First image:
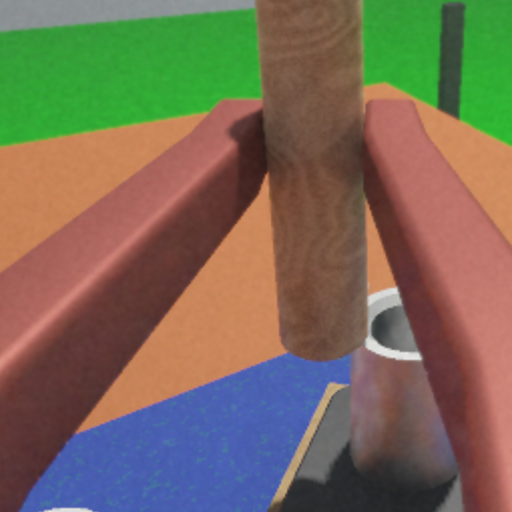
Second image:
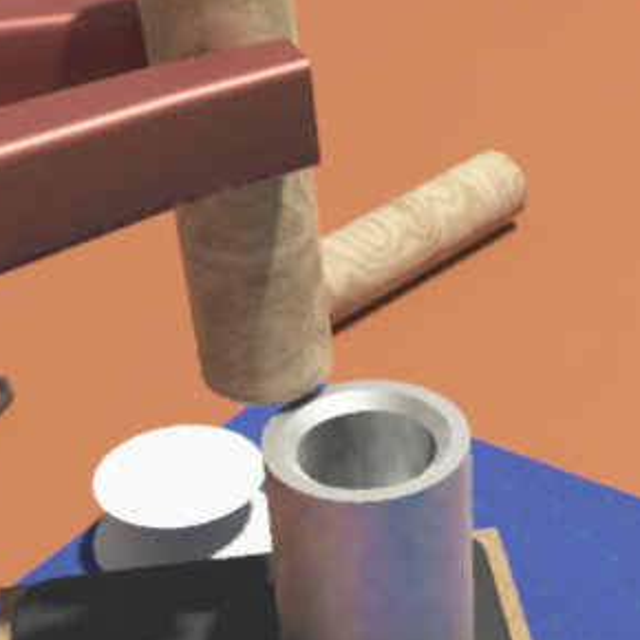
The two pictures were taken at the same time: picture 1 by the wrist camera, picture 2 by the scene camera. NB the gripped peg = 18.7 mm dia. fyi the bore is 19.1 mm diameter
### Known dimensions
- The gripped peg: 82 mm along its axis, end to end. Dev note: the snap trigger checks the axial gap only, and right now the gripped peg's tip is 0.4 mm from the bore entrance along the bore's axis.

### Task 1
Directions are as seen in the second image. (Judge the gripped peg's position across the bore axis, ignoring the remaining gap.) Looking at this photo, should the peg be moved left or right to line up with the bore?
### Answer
It should be moved right.
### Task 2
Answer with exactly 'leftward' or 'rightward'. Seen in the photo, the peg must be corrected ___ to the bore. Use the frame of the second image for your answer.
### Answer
rightward
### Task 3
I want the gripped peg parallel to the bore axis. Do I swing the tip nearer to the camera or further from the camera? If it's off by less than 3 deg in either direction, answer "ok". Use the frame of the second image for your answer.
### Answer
ok
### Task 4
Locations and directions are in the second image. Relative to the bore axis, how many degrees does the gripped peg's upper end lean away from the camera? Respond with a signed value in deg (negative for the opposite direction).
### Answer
+1
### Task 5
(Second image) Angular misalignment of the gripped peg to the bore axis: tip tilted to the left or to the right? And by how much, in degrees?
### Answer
2 deg right
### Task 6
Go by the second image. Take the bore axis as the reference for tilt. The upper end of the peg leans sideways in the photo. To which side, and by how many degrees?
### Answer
Left, 2°
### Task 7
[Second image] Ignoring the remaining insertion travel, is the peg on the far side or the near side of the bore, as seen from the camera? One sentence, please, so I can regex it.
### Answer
It is on the far side.
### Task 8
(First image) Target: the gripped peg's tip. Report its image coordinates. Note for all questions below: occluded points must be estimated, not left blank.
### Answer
(325, 339)
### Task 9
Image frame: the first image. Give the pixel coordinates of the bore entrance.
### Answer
(413, 320)
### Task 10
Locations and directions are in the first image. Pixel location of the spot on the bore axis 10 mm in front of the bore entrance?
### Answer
(414, 281)
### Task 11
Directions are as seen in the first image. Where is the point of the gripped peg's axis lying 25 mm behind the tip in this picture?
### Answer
(320, 237)
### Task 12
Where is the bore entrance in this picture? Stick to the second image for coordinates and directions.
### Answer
(365, 437)
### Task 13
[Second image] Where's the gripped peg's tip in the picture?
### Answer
(269, 377)
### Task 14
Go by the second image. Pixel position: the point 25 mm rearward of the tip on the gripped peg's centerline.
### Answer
(246, 218)
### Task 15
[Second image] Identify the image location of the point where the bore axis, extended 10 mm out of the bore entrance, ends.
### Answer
(361, 375)
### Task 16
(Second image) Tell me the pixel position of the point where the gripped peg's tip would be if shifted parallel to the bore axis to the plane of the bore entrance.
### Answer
(269, 380)
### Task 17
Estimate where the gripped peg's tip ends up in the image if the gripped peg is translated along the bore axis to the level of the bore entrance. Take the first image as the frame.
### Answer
(325, 341)
